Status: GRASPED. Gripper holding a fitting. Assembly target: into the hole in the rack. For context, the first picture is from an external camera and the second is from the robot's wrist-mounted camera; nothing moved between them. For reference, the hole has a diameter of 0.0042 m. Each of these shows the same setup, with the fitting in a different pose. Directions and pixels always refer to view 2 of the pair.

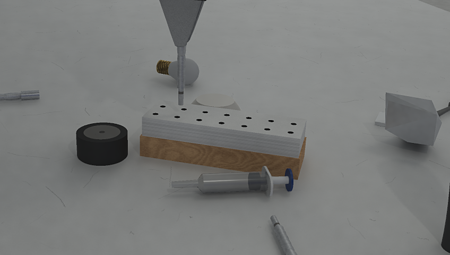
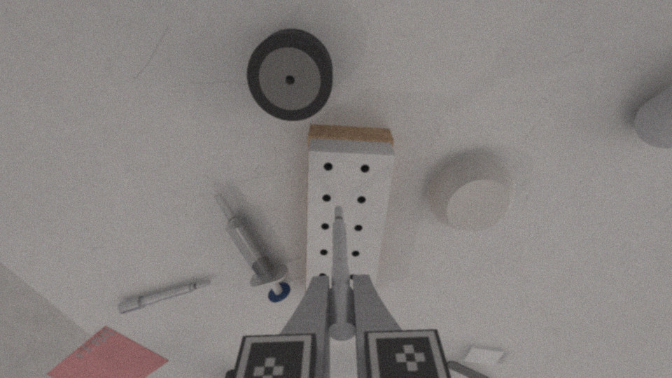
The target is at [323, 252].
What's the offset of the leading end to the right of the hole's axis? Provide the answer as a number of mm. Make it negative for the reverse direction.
6.7
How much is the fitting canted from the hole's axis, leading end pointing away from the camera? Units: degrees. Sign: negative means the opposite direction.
0.8
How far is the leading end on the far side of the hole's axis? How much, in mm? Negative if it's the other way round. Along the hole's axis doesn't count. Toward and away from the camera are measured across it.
-31.9
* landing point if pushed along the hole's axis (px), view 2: [338, 200]
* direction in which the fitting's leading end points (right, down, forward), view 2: [-0.02, -0.50, 0.86]
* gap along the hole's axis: 7.6 mm

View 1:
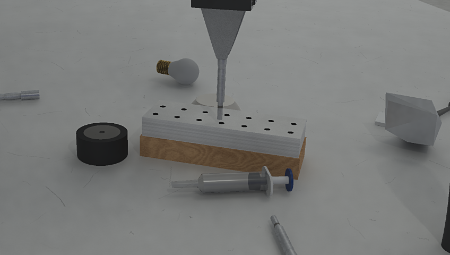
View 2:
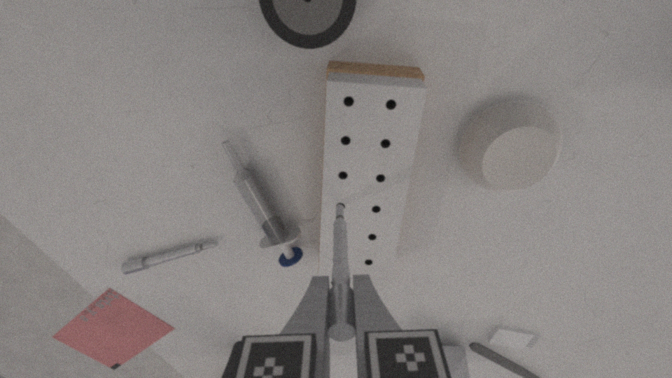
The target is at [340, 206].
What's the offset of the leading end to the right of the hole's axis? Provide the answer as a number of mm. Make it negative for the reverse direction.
-0.4
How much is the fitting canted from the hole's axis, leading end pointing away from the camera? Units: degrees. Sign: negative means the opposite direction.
1.1
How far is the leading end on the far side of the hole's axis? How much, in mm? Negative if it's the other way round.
-1.4
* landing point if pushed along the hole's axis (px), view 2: [340, 203]
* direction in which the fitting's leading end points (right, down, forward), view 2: [-0.01, -0.52, 0.86]
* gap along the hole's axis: 2.9 mm

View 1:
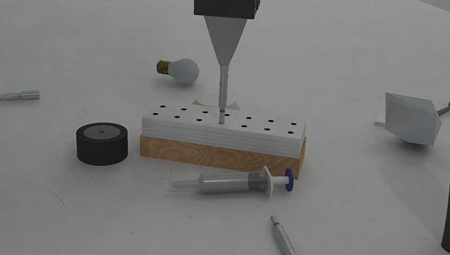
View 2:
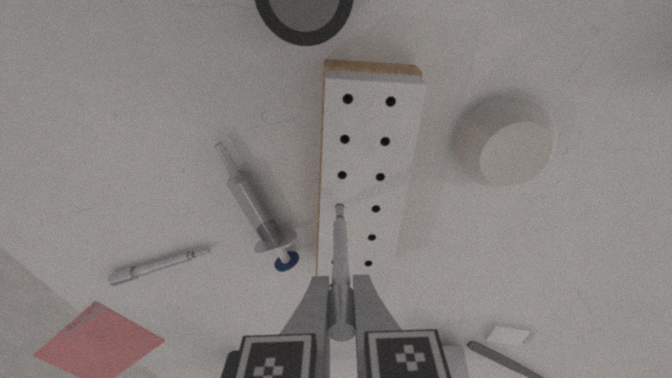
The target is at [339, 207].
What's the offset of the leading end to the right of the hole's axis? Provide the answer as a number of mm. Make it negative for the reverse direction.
0.0
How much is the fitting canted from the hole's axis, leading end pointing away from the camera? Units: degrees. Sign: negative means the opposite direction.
0.1
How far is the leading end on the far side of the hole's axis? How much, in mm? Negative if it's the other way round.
0.1
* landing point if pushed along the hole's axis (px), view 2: [339, 207]
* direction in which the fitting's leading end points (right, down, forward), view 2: [-0.01, -0.52, 0.86]
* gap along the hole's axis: 0.2 mm

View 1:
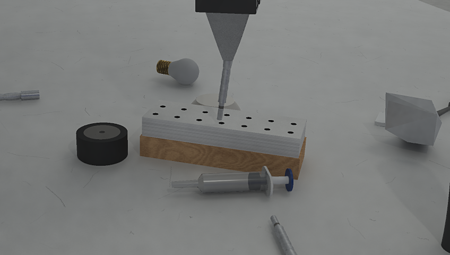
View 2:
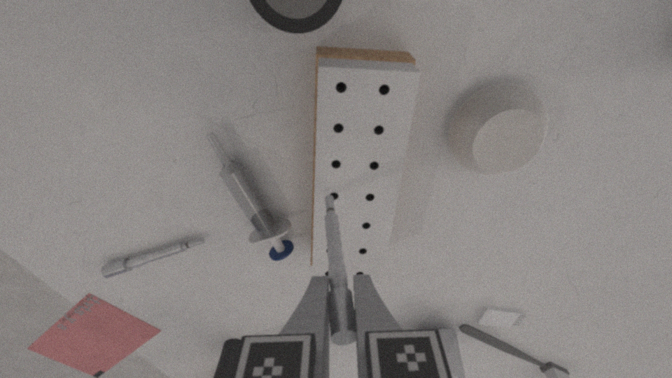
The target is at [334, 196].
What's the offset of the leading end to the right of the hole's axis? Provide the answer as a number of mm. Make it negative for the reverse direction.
-2.2
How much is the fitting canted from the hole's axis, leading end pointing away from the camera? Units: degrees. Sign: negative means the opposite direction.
-4.8
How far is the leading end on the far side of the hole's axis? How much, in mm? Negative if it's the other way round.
-1.4
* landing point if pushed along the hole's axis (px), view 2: [329, 193]
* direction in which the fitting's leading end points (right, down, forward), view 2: [-0.09, -0.61, 0.78]
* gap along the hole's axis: 3.5 mm

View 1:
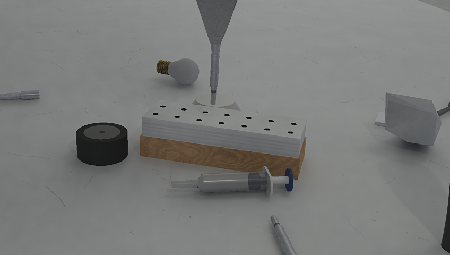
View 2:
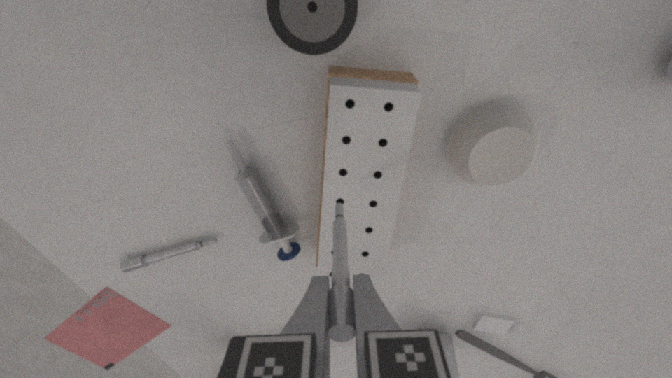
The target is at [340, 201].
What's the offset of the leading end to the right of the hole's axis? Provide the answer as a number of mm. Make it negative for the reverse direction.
-0.4
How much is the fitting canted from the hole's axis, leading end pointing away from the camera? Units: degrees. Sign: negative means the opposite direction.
-0.2
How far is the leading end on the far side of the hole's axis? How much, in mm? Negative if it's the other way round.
-6.7
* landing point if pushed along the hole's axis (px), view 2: [339, 190]
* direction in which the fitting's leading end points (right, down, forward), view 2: [-0.01, -0.53, 0.85]
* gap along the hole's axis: 14.0 mm
